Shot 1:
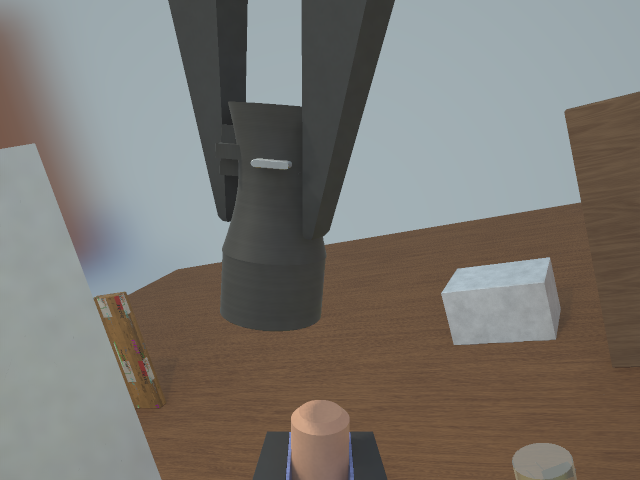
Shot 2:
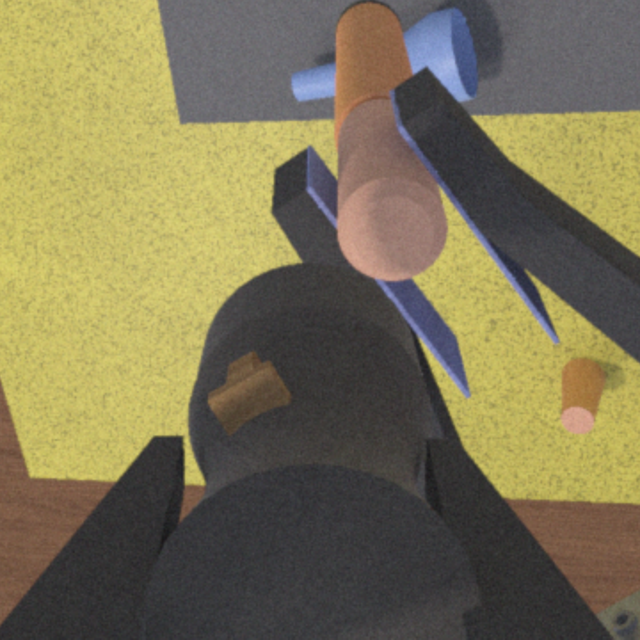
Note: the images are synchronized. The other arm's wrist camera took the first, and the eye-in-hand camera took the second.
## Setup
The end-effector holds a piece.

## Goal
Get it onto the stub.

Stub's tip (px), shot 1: (320,411)
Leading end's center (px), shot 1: (270,313)
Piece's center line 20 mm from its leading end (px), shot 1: (275,231)
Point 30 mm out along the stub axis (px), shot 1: (320,297)
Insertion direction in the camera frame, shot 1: [0.00, 0.97, 0.25]
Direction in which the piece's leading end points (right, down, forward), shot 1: [-0.08, 0.98, 0.20]
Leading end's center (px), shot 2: (308,364)
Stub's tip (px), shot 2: (393,234)
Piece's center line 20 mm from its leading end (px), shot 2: (310,444)
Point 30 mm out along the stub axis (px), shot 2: (404,333)
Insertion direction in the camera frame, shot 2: [0.04, -0.27, 0.96]
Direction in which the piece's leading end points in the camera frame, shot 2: [0.01, -0.19, 0.98]
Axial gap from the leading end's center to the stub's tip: 25.6 mm
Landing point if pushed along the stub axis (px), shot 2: (313,276)
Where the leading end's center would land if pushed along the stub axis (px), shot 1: (272,408)
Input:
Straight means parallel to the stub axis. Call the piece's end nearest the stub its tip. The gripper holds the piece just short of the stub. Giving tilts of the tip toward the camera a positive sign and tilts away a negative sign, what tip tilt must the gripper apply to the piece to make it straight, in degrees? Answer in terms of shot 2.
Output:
+5°
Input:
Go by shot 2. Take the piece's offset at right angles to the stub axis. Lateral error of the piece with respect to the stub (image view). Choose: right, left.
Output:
Left
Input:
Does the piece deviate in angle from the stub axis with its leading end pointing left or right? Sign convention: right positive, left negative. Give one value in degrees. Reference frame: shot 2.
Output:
-2
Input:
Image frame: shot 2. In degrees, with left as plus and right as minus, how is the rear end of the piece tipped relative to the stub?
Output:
-2°
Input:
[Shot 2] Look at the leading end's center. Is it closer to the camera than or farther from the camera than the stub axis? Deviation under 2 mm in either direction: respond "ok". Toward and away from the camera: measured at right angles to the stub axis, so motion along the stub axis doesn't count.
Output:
Farther
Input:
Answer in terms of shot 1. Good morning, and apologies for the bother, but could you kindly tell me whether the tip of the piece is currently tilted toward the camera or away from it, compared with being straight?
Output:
Toward
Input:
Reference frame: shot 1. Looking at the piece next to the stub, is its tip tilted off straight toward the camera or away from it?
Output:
Its tip is tilted off toward the camera.
